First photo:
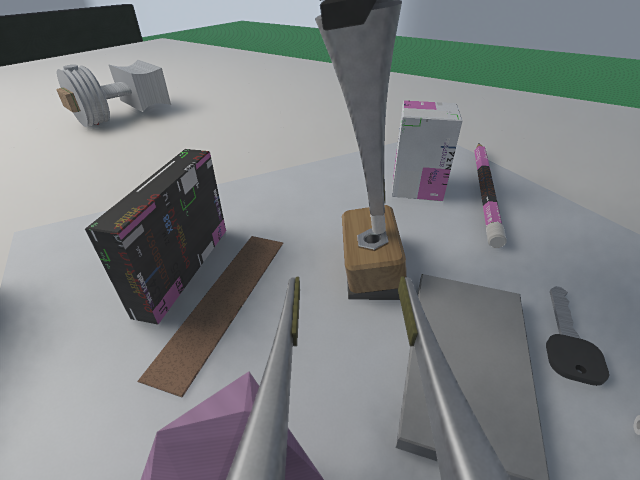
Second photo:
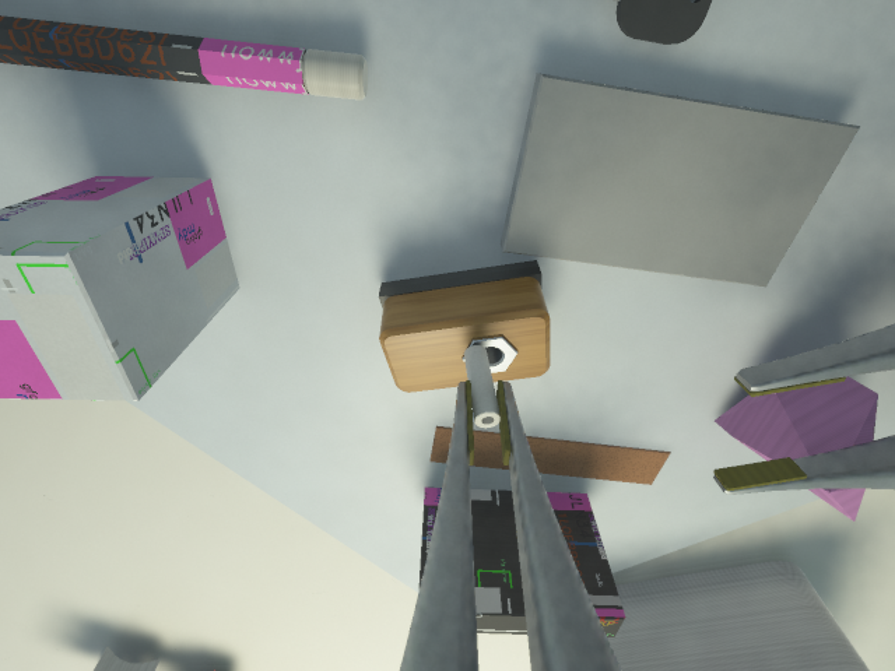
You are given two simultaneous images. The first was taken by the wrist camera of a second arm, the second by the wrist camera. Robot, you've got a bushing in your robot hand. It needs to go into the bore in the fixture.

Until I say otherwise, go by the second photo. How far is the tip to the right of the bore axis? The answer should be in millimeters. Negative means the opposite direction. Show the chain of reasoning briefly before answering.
Tip at (475, 353), bore at (490, 357)
Gap along the axis ≈ 1.6 mm
Pushed straight in, it lands at (474, 349)
Its miss has a component of 14.3 px left
Scale that way ≈ 3.26 px/mm
Offset = 14.3 / 3.26 = 4.4 mm
Answer: -4.4
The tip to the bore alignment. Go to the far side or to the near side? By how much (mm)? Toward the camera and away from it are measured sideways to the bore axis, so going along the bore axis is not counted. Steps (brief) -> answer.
The second photo: tip at (475, 353), bore at (490, 357)
The first photo: tip at (378, 229), bore at (372, 238)
Let g be the gap along the axis, d the offset away from the second photo's camera, and s the offset to the right in the second photo
s ≈ -4.4 mm
In the second photo it looks -1.6 mm out along the axis: 0.72 g + 0.69 d + 0.02 s = -1.6
In the first photo it looks 3.9 mm across the axis (right is positive): -1.0 d = 3.9
Solving: g = 1.6 mm, d = -3.9 mm
Answer: far side, 3.9 mm
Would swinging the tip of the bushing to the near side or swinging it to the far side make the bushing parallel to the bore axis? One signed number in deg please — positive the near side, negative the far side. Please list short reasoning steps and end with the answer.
Tip at (475, 353)
20 mm back along its center line: (485, 405)
If it were straight, that would be at (480, 406)
The difference has a component of 0.1 px to the near side
At about 2.31 px/mm, that's 0.1 / 2.31 = 0.0 mm
Its back end leans asin(0.0 / 20) = 0° that way
Answer: 0
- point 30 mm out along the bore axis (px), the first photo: (366, 187)
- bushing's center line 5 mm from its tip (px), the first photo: (378, 222)
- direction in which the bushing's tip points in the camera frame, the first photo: [0.18, 0.74, 0.65]
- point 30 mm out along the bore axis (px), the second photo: (501, 439)
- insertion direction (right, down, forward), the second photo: [-0.02, -0.68, 0.73]
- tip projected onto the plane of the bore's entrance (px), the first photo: (379, 231)
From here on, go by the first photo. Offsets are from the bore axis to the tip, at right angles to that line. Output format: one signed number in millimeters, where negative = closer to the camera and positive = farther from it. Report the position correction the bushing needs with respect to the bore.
-4.4
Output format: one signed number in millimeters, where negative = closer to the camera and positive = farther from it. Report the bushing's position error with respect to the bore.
4.4
